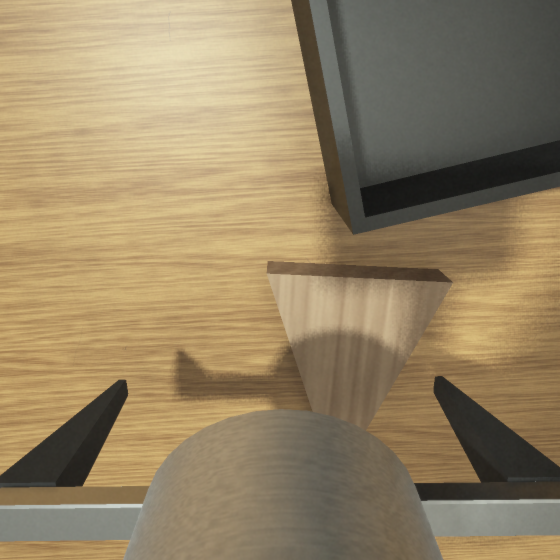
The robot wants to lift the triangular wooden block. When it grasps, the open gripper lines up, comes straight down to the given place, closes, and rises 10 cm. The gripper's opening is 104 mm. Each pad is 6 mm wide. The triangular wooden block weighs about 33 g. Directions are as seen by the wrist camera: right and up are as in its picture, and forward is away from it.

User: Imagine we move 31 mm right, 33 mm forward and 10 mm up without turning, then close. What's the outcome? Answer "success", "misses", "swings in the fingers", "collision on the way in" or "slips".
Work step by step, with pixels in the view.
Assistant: Open fingertips: (229, 342) and (479, 340)
Their height above the table: 8 mm
Way in: clear.
The fingers overlap it by 9 mm from their tips.
Width at the pads: 49 mm
Once gripped, the pads press on it about 20° from head-on.
Weight: about 33 g
Center of mass: (348, 344), 2 mm horizontally from the middle of where it's gripped
The pads can hold that.
Answer: success

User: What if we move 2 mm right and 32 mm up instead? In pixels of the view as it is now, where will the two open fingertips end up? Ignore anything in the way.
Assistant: (133, 293) and (440, 290)
